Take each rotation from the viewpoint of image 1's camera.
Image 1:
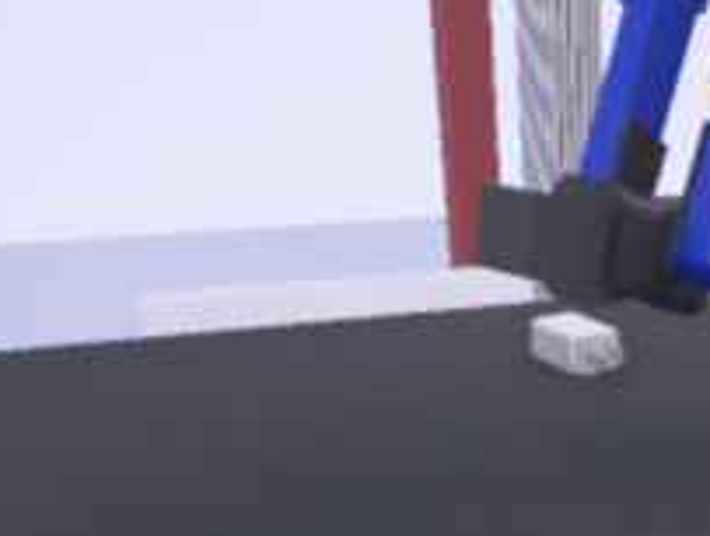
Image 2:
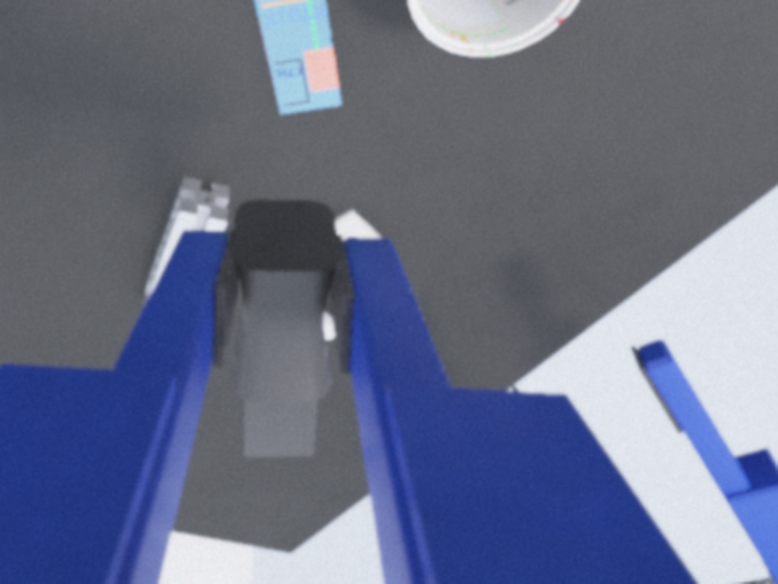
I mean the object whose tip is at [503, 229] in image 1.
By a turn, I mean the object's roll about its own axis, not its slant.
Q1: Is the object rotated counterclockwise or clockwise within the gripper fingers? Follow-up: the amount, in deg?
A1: Clockwise, 3.1°

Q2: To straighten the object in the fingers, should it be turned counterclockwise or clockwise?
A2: Counterclockwise

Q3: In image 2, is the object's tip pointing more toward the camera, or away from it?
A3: Away
